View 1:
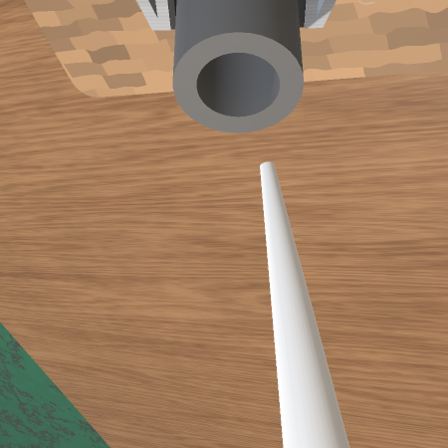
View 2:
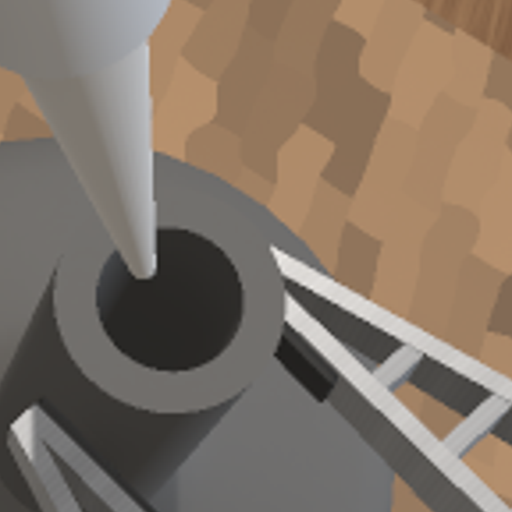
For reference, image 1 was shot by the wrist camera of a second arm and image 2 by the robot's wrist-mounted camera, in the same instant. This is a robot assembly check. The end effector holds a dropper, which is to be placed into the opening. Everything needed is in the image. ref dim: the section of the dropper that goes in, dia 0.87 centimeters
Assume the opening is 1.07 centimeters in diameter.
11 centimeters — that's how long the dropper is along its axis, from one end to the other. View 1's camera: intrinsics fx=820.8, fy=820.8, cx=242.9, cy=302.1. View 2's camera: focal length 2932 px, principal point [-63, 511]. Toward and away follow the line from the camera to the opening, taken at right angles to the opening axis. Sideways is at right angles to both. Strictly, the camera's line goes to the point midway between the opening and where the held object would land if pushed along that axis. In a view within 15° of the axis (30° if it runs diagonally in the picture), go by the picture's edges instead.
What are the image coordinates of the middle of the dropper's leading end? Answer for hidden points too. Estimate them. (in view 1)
[267, 165]
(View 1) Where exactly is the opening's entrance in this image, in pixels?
[238, 86]
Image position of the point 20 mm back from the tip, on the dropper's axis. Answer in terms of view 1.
[293, 319]
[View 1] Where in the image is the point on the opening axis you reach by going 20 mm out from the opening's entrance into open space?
[239, 207]
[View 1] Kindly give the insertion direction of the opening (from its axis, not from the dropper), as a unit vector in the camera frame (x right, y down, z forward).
[-0.01, -0.84, 0.55]
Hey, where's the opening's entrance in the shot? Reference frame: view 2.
[170, 299]
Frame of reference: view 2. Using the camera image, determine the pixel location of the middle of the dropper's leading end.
[142, 266]
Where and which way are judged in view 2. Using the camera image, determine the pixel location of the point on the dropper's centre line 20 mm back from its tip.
[112, 159]
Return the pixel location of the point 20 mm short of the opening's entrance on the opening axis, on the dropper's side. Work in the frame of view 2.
[220, 223]
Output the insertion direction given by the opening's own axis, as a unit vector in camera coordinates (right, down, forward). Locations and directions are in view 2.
[-0.08, 0.18, 0.98]
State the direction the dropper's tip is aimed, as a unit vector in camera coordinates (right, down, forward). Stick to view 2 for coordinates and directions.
[0.16, 0.25, 0.96]
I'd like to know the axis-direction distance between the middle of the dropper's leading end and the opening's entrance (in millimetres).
11.9
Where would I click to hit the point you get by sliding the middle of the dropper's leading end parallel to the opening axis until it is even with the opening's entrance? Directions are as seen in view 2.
[117, 309]
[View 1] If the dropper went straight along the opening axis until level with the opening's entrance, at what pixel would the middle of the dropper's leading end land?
[264, 97]
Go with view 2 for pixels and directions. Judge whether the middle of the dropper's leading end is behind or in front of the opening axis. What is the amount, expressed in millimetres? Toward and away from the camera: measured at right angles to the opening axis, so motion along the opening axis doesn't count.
2.7 mm in front
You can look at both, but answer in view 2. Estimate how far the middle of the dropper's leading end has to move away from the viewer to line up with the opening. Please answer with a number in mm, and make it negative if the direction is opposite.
2.7
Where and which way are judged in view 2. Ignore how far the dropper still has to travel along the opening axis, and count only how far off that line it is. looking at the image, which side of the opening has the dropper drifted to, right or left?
left
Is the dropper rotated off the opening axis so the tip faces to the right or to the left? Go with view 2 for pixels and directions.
Right
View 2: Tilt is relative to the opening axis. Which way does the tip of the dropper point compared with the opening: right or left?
Right
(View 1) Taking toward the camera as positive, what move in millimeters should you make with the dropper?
2.0 mm
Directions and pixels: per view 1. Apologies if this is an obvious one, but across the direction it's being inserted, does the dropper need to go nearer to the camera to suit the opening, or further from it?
nearer
